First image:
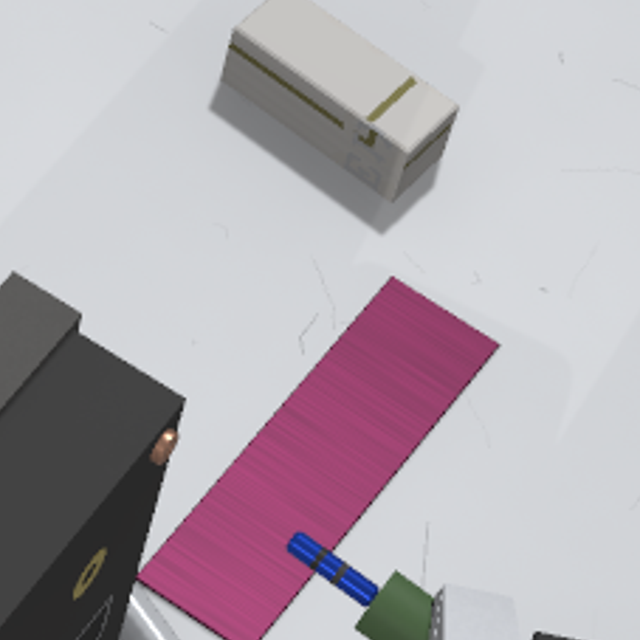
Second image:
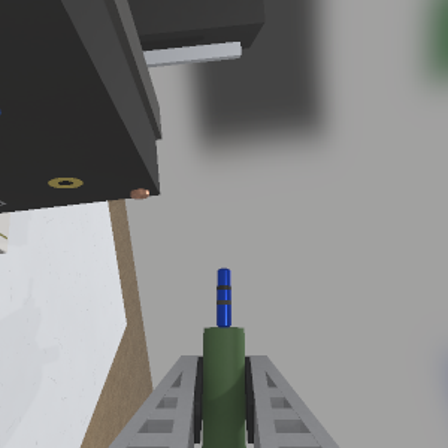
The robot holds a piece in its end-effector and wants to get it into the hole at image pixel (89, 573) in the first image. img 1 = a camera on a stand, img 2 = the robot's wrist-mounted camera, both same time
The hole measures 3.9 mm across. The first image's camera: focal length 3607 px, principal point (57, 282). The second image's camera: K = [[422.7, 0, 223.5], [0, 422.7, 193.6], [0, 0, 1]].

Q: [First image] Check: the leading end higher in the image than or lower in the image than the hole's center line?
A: Higher

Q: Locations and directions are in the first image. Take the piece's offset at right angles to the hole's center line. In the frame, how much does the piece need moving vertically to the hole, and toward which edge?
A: 19.5 mm, toward the bottom edge

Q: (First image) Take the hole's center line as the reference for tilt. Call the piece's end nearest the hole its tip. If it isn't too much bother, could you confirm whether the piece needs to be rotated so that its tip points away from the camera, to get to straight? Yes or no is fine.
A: Yes

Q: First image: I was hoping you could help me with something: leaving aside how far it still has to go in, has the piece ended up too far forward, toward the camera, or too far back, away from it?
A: forward

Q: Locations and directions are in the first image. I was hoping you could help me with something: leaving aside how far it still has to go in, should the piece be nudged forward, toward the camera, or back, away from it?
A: back

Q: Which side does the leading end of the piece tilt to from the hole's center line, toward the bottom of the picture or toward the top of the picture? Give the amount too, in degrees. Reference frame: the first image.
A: Up, 3.7°

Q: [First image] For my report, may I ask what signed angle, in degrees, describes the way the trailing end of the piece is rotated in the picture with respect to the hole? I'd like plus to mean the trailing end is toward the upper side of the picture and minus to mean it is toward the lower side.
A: -3.7°

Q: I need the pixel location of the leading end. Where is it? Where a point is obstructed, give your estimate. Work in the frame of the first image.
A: (291, 538)

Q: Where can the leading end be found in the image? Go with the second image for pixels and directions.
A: (224, 268)

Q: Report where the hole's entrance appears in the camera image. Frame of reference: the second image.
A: (65, 183)

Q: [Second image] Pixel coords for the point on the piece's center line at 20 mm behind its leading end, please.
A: (224, 354)

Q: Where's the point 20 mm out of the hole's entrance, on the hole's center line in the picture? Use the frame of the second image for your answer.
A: (66, 257)

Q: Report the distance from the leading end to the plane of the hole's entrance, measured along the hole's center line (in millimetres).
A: 28.0 mm

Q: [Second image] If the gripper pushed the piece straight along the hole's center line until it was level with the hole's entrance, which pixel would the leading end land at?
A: (211, 164)

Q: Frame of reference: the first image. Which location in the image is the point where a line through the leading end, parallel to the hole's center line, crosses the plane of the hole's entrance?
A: (121, 433)
